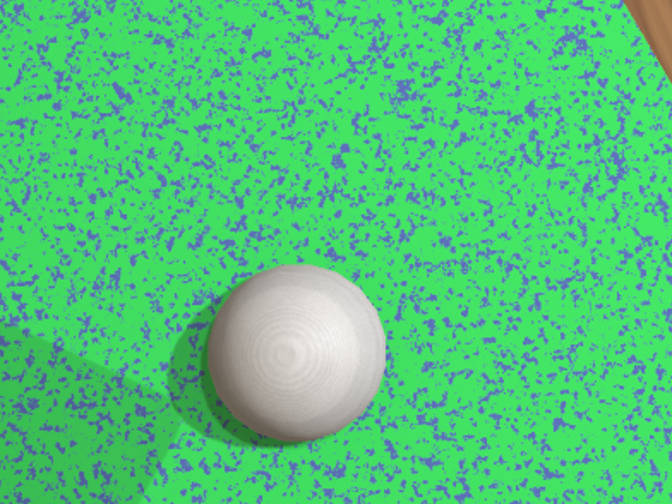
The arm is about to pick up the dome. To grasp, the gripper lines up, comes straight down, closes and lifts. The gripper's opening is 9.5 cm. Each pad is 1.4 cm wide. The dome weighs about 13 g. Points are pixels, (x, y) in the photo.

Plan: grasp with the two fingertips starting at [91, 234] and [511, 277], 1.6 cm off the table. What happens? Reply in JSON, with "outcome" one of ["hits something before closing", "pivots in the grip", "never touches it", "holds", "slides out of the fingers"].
{"outcome": "never touches it"}
